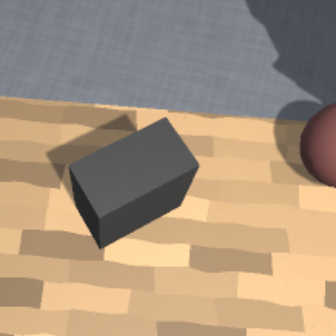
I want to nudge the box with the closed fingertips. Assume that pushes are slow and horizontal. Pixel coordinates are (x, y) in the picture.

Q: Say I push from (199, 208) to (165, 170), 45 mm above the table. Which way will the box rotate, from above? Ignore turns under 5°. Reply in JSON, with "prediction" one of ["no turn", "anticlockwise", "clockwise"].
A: {"prediction": "anticlockwise"}
